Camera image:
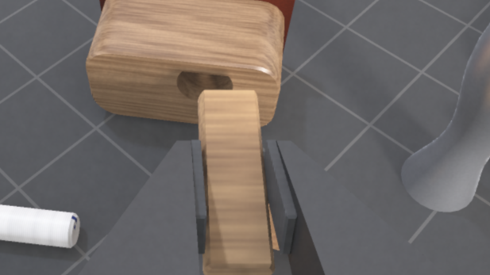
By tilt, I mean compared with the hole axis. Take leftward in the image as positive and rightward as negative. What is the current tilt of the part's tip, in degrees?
8.9°

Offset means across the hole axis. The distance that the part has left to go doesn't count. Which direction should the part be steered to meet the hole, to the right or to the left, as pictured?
It should be steered to the left.

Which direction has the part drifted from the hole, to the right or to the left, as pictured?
It has drifted to the right.

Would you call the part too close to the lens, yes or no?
Yes
